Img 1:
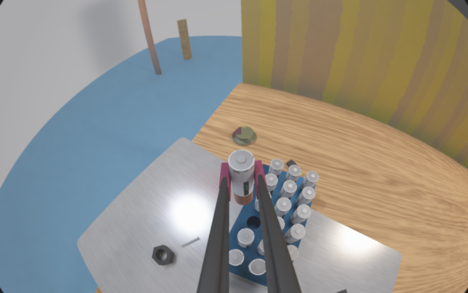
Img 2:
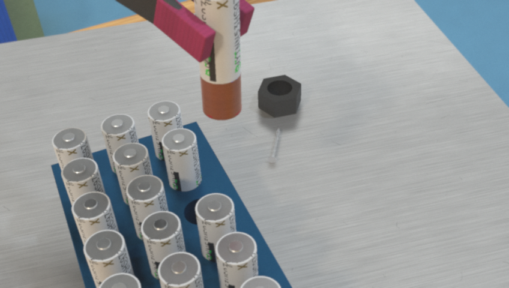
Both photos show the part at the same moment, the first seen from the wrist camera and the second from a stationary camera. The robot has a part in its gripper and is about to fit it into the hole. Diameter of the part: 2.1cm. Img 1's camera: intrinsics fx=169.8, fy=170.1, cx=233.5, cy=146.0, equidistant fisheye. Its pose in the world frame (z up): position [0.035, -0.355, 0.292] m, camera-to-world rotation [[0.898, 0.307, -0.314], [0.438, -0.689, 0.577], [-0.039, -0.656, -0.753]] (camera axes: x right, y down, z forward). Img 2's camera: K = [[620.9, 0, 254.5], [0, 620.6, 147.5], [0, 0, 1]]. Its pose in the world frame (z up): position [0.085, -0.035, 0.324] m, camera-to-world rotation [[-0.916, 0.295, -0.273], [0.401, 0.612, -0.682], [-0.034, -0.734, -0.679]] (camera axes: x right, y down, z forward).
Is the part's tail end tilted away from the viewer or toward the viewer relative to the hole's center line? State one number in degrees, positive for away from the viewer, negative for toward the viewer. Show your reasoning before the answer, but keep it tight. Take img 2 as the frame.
If it were straight, the part would be seen about 51° from end-on
It's seen about 52° from end-on
Its tail end leans 52 - 51 = 1° away from the viewer, so its lower end points toward the viewer
Answer: 1
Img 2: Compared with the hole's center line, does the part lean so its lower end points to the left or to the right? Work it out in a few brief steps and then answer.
Lower end at (222, 108)
50 mm back along its center line: (218, 26)
If it were straight, that would be at (214, 27)
The difference has a component of 3.2 px to the right
At about 2.08 px/mm, that's 3.2 / 2.08 = 1.5 mm
Its tail end leans asin(1.5 / 50) = 2° that way, so its lower end points to the left
Answer: left
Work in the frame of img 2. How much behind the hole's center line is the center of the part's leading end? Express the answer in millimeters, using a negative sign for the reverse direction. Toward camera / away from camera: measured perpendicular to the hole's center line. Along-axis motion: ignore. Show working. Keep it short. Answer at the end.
Img 2: lower end at (222, 108), hole at (201, 211)
Img 1: lower end at (243, 196), hole at (253, 222)
Let g be the gap along the axis, d the offset away from img 2's camera, and s the offset to the right in img 2
s ≈ 18.5 mm
In img 2 it looks 52.7 mm out along the axis: 0.67 g + 0.74 d - 0.03 s = 52.7
In img 1 it looks 25.8 mm out along the axis: 0.27 g - 0.86 d + 0.42 s = 25.8
Solving: g = 76.2 mm, d = 3.0 mm
Answer: 3.0
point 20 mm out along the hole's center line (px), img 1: (254, 218)
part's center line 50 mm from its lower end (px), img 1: (242, 173)
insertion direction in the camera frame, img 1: [0.04, 0.66, 0.75]
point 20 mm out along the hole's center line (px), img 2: (198, 188)
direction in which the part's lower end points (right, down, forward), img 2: [0.01, 0.75, 0.67]
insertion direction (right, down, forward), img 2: [0.03, 0.73, 0.68]
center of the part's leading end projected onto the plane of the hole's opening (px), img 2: (230, 203)
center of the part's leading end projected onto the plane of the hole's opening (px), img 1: (243, 216)
